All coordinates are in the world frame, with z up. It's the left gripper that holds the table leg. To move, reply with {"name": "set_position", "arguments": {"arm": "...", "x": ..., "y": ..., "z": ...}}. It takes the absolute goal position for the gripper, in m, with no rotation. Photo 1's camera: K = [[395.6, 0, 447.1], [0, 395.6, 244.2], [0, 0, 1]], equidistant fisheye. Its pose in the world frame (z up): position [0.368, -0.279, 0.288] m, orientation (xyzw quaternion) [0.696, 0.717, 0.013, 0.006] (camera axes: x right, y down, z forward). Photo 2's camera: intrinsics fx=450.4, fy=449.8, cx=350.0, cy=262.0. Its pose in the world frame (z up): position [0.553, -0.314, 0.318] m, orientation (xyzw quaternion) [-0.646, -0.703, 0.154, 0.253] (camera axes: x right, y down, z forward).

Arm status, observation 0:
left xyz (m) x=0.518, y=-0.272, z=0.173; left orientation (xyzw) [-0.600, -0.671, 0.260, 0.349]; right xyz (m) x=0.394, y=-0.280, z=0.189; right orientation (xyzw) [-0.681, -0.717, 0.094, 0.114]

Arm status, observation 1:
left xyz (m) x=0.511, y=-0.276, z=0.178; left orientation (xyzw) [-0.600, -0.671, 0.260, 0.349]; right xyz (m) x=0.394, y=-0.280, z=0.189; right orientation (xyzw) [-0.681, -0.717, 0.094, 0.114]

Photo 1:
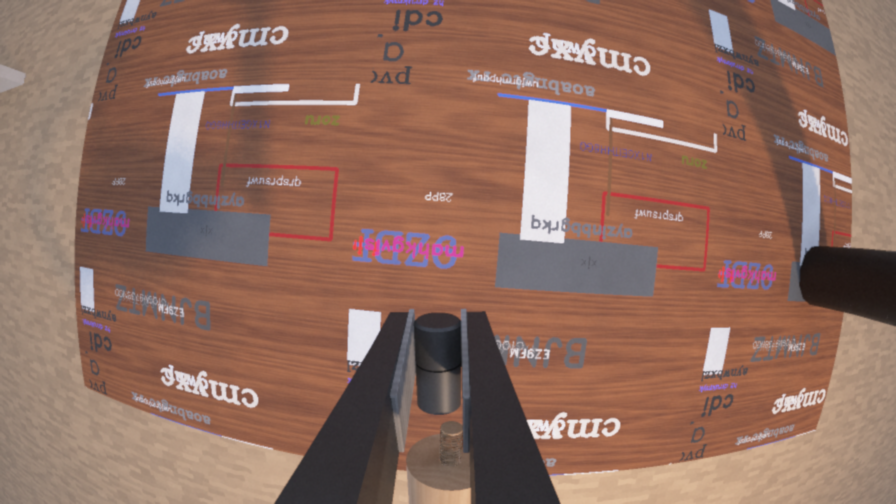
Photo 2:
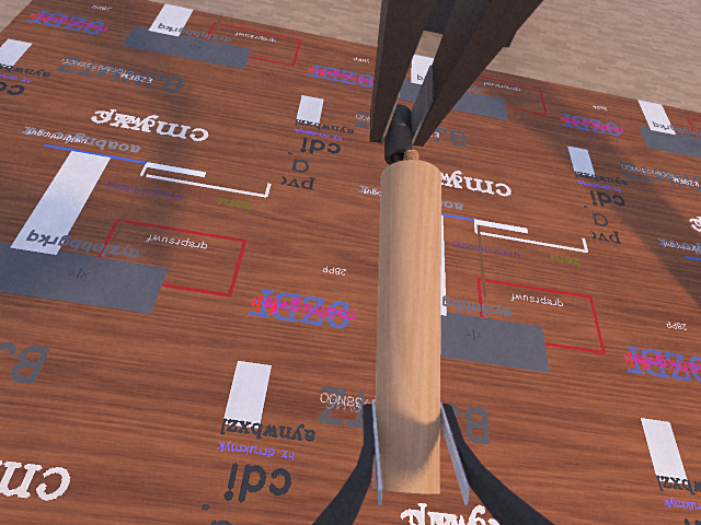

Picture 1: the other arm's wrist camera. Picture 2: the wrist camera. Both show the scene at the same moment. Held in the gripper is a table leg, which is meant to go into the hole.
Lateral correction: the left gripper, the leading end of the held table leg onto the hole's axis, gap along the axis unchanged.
{"name": "set_position", "arguments": {"arm": "left", "x": 0.510, "y": -0.279, "z": 0.171}}

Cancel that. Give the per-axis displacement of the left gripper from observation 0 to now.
x=-0.007, y=-0.004, z=0.005

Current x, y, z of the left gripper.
x=0.511, y=-0.276, z=0.178
